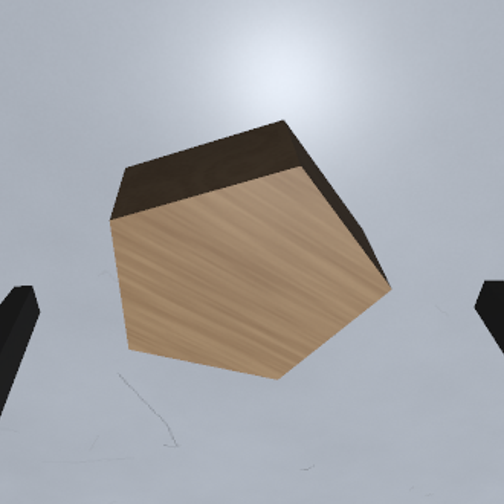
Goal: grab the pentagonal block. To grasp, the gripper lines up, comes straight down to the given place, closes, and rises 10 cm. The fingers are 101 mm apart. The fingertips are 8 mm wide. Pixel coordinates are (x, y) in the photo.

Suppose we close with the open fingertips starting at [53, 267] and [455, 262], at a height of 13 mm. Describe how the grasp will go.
It's held firmly, and lifts cleanly.
